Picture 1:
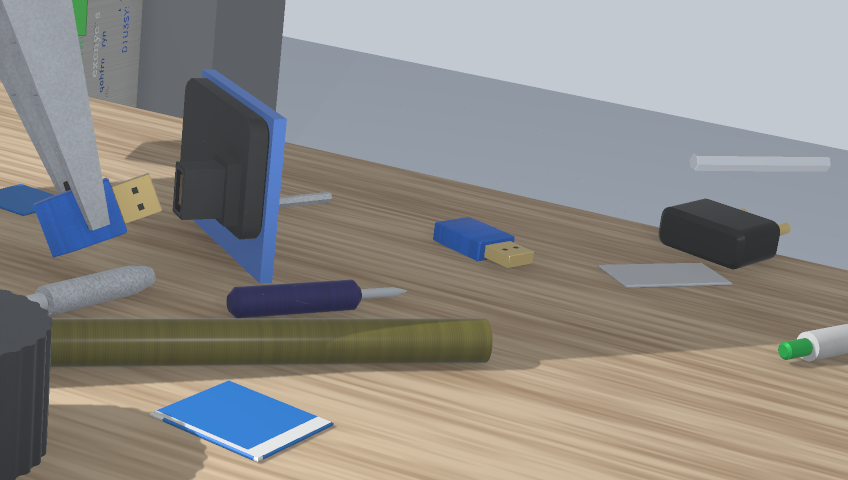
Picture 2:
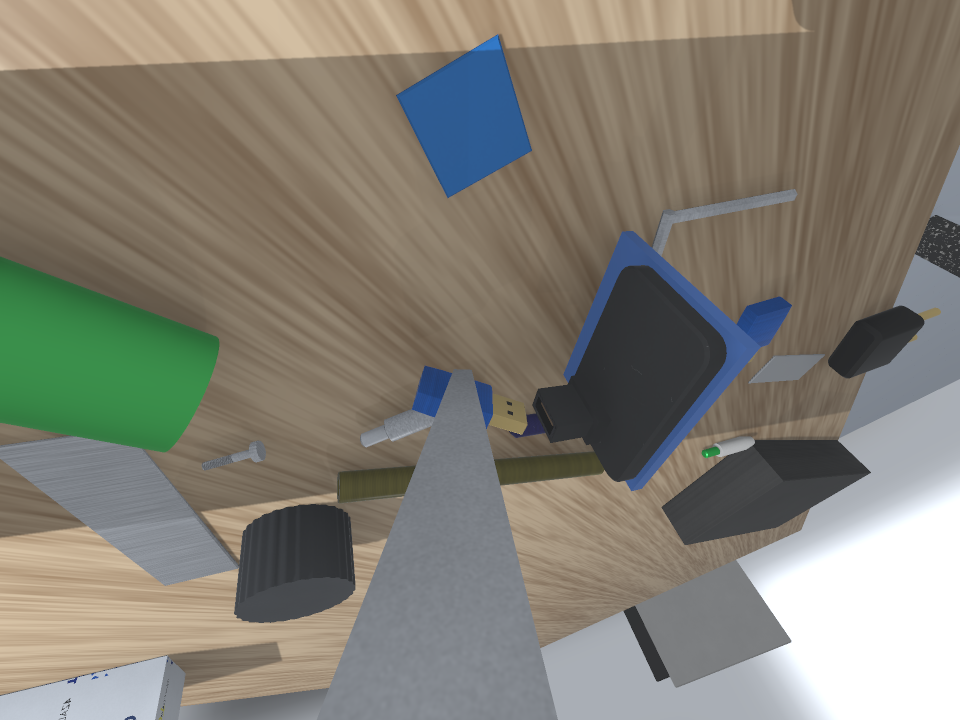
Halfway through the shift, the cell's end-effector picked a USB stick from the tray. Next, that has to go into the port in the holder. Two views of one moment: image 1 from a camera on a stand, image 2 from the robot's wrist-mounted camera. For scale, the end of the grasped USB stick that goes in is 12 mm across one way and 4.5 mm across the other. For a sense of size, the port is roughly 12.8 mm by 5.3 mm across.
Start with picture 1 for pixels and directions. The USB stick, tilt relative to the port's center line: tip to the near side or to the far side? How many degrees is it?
18 degrees to the near side
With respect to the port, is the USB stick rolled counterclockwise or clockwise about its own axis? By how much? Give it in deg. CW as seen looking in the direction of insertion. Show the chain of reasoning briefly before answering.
Across its tip, its midline runs from [148, 173] to [162, 210]
Matched to the port, that would run from [149, 174] to [161, 208]
So it's rolled about 14° counterclockwise
So: 14 degrees counterclockwise
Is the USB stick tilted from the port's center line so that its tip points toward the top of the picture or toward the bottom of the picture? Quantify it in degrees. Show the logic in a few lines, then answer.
Tip at [155, 191]
30 mm back along its center line: [60, 224]
If it were straight, that would be at [58, 194]
The difference has a component of 30.0 px toward the bottom of the picture
At about 3.34 px/mm, that's 30.0 / 3.34 = 9.0 mm
Its tail end leans asin(9.0 / 30) = 17° that way, so its tip points toward the top of the picture
So: 17 degrees up
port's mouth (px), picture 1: [178, 190]
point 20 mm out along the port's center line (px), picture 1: [115, 192]
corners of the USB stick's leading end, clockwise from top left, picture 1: [148, 172], [149, 174], [162, 210], [161, 209]
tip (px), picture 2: [523, 418]
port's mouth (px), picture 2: [544, 415]
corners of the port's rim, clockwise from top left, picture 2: [538, 395], [554, 426], [549, 435], [535, 405]
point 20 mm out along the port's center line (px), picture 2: [487, 424]
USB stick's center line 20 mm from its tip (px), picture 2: [465, 400]
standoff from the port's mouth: 7.4 mm
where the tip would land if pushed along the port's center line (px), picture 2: [544, 415]
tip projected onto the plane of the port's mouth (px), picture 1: [178, 190]
